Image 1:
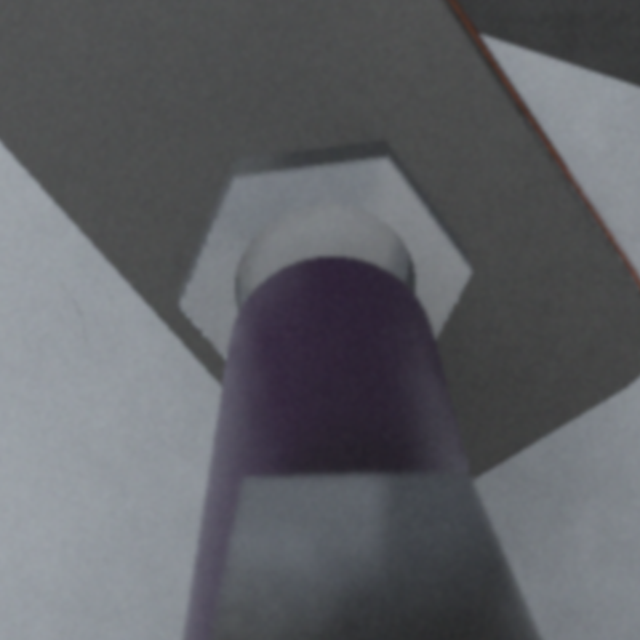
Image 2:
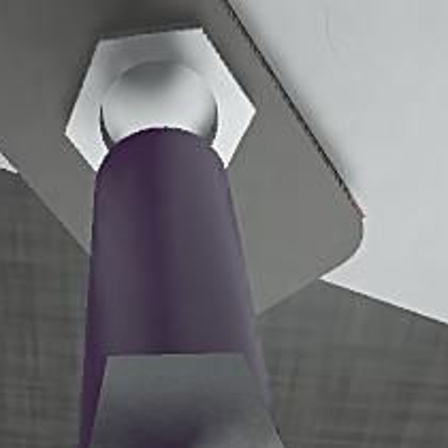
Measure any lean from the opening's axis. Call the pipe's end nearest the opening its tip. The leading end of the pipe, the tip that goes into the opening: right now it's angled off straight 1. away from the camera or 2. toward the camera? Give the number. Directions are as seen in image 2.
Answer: 2
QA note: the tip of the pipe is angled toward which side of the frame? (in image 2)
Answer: Left
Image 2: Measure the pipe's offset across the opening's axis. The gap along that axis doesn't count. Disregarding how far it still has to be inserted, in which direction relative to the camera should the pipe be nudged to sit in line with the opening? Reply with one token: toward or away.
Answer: toward
